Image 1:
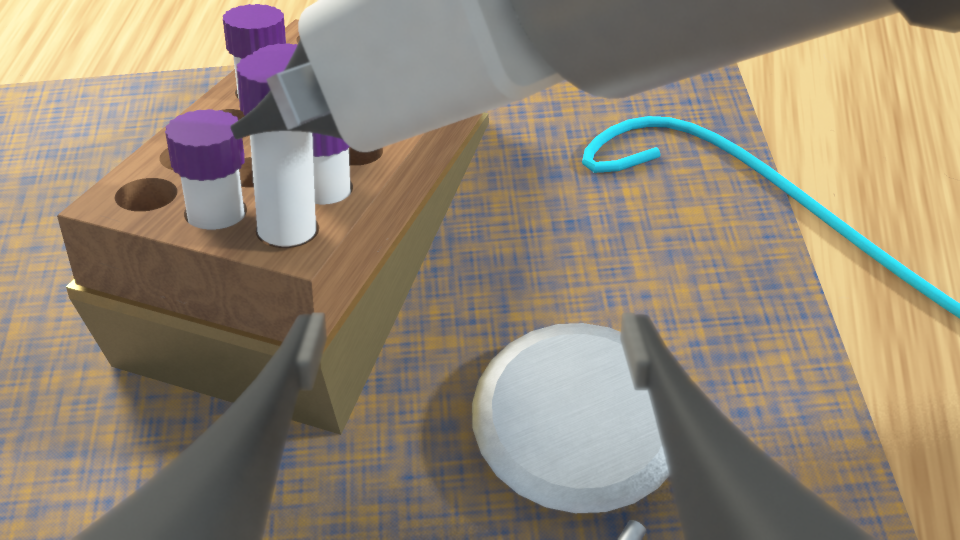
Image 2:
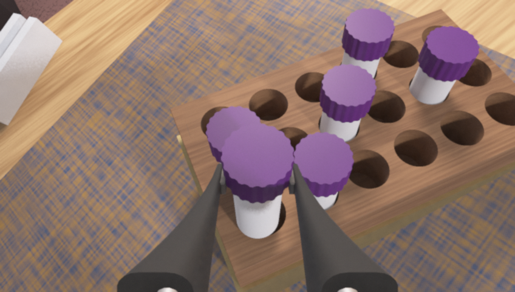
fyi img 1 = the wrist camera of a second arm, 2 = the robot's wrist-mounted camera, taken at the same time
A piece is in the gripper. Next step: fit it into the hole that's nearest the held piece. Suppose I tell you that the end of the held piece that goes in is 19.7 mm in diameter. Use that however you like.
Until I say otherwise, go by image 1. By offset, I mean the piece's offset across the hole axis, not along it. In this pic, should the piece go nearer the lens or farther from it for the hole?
Farther
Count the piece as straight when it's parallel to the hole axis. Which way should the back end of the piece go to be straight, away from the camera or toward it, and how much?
Toward the camera, 2 degrees.
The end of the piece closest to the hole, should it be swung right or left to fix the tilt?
It should be swung right.
